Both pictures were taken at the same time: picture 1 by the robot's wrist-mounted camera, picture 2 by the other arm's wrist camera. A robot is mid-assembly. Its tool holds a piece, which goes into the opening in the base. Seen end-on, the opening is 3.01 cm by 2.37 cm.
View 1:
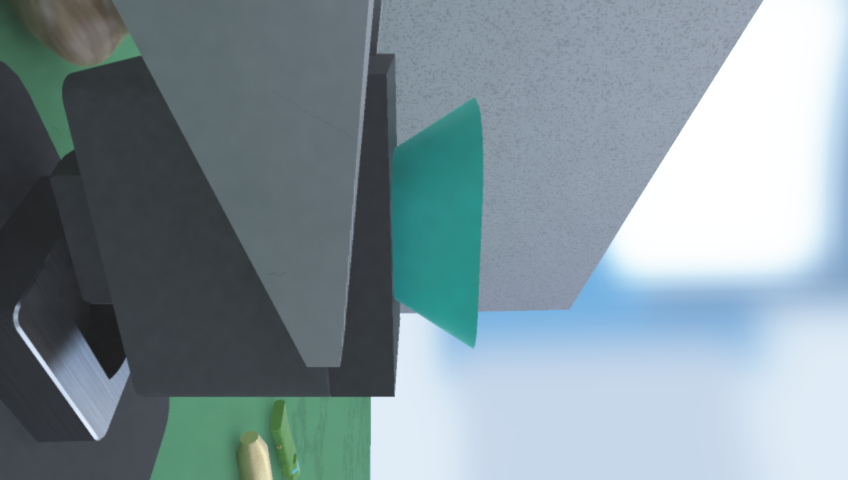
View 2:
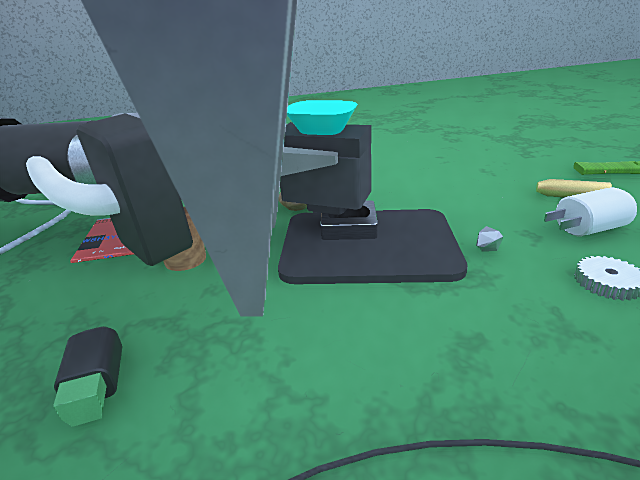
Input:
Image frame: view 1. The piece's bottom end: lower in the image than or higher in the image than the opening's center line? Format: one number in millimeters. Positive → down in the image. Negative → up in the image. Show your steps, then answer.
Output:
Tip at (91, 224), opening at (103, 305)
Gap along the axis ≈ 0.5 mm
Pushed straight in, it lands at (88, 224)
Its miss has a component of 82.1 px up in the image
Scale that way ≈ 5.25 px/mm
Offset = 82.1 / 5.25 = 15.6 mm
Answer: -15.6
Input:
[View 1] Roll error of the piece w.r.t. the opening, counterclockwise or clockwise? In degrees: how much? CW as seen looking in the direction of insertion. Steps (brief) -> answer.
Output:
Across its tip, its midline runs from (72, 150) to (107, 290)
Matched to the opening, that would run from (59, 161) to (117, 276)
So it's rolled about 18° clockwise
Answer: 18° clockwise
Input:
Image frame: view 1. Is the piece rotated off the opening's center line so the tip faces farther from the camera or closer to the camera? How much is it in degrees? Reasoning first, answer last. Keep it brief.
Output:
Tip at (91, 224)
50 mm back along its center line: (359, 224)
If it were straight, that would be at (360, 219)
The difference has a component of 1.1 px closer to the camera
At about 0.5 px/mm, that's 1.1 / 0.5 = 2.2 mm
Its tail end leans asin(2.2 / 50) = 3° that way, so its tip points farther from the camera
Answer: 3° farther
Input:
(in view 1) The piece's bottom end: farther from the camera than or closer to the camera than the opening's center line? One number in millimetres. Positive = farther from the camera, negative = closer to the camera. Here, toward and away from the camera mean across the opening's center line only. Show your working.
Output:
View 1: tip at (91, 224), opening at (103, 305)
View 2: tip at (327, 207), opening at (348, 212)
Let g be the gap along the axis, d the offset away from view 1's camera, and s the offset downward in view 1
s ≈ -15.6 mm
In view 1 it looks -2.4 mm out along the axis: 0.9 g + 0.44 d + 0.03 s = -2.4
In view 2 it looks -14.9 mm across the axis (right is positive): 0.7 d + 0.71 s = -14.9
Solving: g = 0.5 mm, d = -5.5 mm
Answer: -5.5
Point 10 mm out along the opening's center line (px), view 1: (155, 304)
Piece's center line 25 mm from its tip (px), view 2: (325, 175)
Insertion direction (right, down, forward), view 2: [0.06, 0.87, 0.49]
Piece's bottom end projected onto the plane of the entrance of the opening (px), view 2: (327, 208)
